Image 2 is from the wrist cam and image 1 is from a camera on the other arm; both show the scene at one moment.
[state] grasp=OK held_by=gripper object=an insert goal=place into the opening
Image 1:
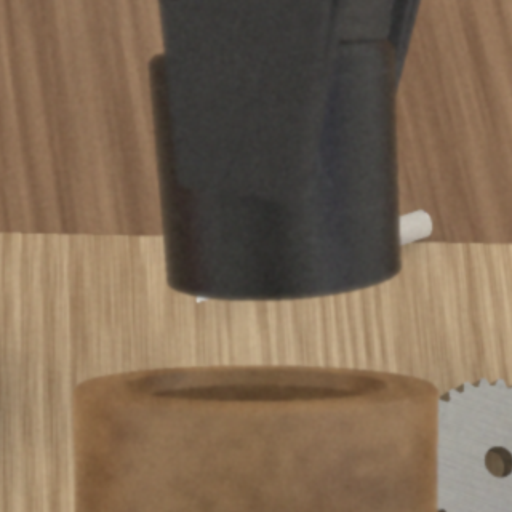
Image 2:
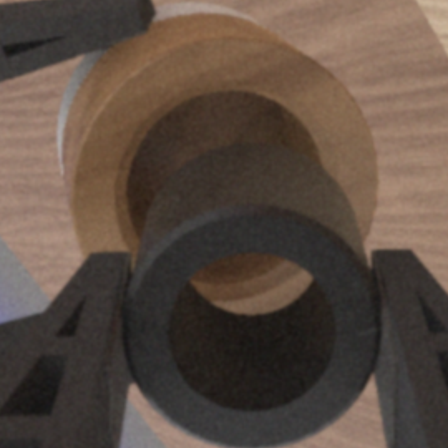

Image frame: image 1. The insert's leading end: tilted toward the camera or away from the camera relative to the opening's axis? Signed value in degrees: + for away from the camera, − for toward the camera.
+11

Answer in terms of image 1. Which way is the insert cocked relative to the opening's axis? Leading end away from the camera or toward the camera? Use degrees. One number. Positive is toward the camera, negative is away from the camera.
-11

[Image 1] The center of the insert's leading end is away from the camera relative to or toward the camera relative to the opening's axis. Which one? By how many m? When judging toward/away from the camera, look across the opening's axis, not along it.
toward, 0.0010 m

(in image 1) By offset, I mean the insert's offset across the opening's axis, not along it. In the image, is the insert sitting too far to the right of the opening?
Yes

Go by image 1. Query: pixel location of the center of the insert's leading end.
(283, 271)

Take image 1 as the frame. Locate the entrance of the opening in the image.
(256, 383)

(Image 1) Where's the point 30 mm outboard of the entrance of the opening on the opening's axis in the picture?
(256, 154)

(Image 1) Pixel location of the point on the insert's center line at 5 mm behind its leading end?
(281, 234)

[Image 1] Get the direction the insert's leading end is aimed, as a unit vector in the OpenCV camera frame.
[0.06, 0.96, 0.26]

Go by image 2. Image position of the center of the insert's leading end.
(251, 248)

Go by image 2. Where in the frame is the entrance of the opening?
(229, 192)

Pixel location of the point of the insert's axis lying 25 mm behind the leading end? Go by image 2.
(252, 320)

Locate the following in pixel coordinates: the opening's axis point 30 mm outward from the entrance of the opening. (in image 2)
(274, 260)

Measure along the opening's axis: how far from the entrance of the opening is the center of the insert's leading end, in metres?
0.0148 m

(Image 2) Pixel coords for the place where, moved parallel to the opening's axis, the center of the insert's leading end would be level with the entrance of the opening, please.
(231, 215)

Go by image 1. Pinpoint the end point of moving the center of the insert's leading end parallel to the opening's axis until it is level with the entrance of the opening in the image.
(283, 384)
